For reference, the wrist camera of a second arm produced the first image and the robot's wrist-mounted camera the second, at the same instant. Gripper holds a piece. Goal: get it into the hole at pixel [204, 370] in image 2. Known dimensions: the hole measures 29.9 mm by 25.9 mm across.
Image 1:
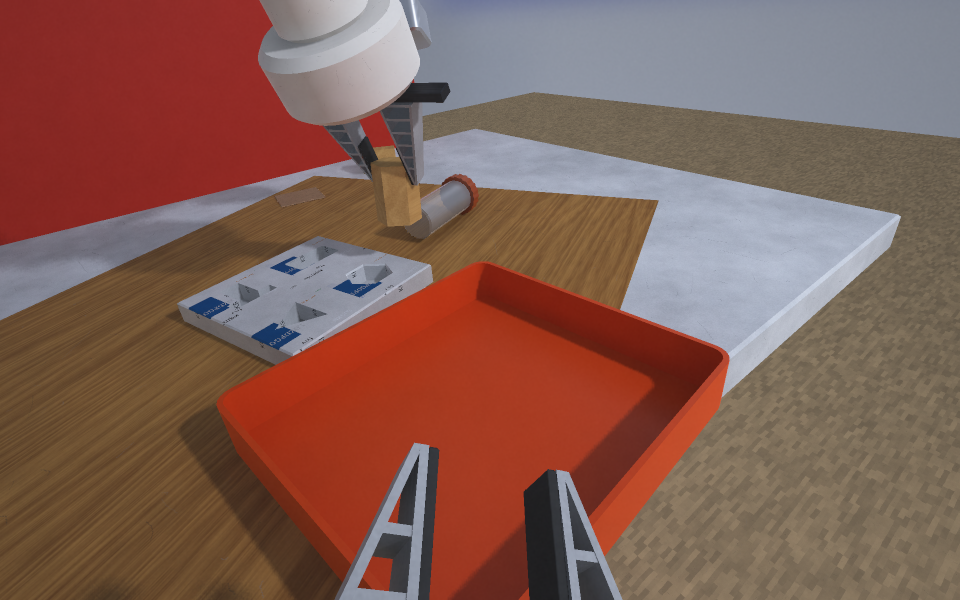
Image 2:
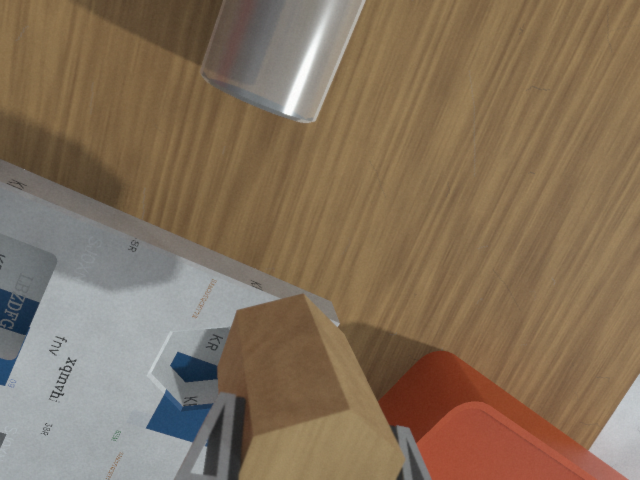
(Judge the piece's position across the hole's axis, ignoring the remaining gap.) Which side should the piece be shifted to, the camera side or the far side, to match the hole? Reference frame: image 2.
The far side, 24.4 mm.

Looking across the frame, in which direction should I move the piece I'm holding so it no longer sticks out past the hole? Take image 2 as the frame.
To the left.

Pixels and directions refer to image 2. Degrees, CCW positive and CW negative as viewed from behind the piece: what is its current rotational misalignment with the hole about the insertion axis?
9°

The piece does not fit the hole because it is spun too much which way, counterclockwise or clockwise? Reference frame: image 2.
counterclockwise

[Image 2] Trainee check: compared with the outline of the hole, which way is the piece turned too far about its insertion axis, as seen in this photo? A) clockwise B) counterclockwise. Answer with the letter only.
B

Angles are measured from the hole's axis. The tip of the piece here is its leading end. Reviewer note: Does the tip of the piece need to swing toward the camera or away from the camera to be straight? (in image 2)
The tip needs to swing 2° toward the camera.

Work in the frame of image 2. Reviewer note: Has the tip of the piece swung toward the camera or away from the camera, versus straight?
The tip has swung 2° away from the camera.

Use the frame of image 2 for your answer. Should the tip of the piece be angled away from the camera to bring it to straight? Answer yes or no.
no

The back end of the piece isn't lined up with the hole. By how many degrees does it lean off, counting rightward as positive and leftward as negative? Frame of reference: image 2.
+2°

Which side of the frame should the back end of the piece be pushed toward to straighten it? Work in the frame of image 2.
Left

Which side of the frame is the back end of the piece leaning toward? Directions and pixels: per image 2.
Right
